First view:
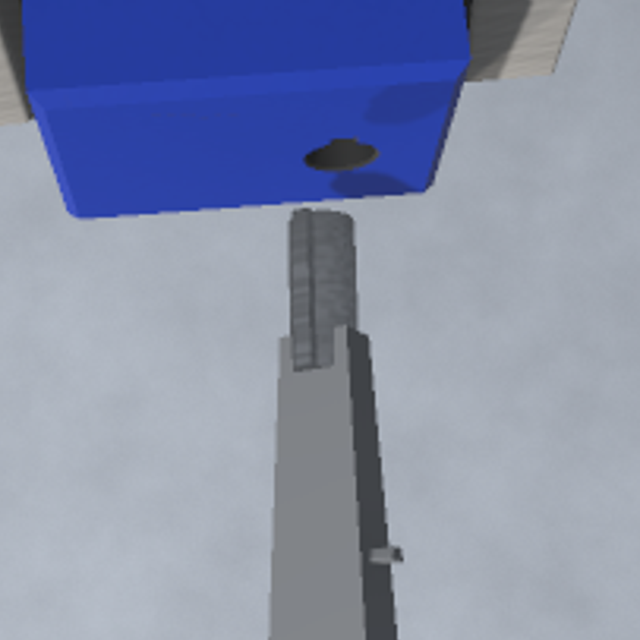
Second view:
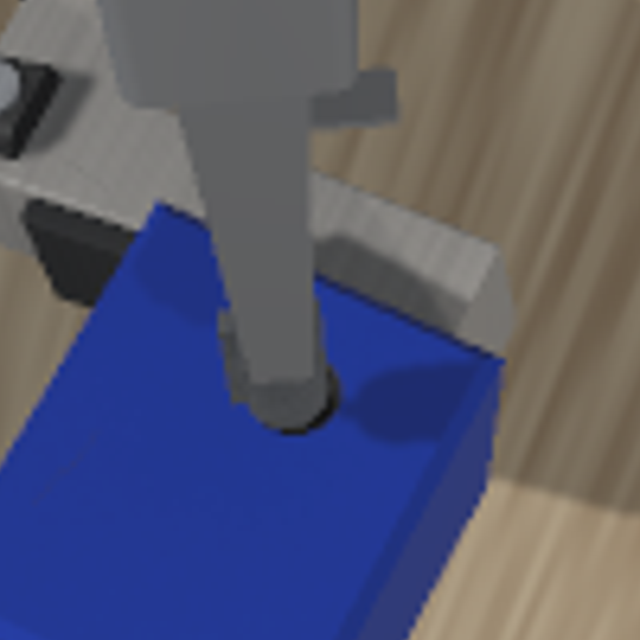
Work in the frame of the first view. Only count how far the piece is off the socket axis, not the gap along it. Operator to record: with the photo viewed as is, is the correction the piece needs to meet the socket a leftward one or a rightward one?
Rightward

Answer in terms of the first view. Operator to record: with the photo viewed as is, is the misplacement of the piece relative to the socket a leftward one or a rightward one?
Leftward

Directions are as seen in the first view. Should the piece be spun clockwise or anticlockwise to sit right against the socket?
clockwise

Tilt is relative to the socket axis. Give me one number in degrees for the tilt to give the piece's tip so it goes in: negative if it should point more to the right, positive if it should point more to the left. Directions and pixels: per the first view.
+4°

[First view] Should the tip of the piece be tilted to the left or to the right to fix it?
The tip should be tilted to the left.
